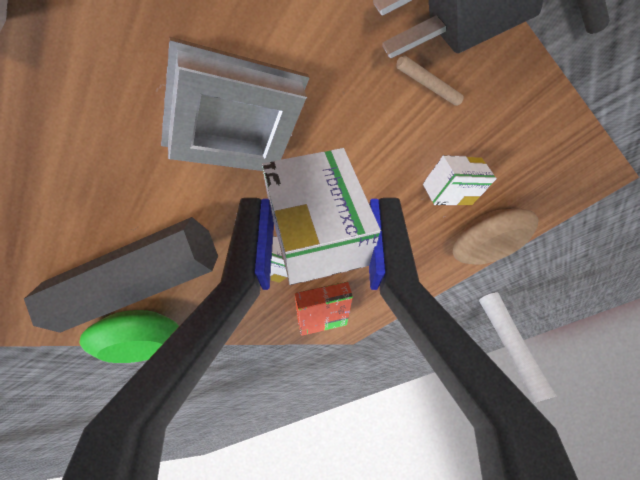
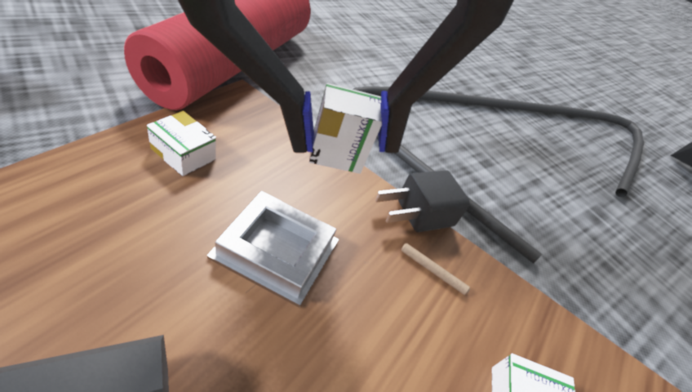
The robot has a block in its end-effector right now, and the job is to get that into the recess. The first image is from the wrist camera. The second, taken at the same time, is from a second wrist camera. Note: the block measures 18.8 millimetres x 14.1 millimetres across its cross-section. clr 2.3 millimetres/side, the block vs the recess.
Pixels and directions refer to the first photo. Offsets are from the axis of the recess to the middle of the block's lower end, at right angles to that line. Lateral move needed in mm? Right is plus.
-15.3 mm

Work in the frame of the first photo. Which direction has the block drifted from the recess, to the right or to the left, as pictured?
It has drifted to the right.

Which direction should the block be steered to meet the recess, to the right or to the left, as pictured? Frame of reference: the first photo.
It should be steered to the left.

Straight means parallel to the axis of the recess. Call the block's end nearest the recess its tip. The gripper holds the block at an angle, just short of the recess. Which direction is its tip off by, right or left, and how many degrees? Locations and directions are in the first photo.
Left, 2 degrees

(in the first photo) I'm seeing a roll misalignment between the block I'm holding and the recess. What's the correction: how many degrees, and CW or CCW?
23° CW

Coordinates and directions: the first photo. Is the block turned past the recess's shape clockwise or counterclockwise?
counterclockwise

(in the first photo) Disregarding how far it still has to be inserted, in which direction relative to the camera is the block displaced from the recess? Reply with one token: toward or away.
toward

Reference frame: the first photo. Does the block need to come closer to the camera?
No.
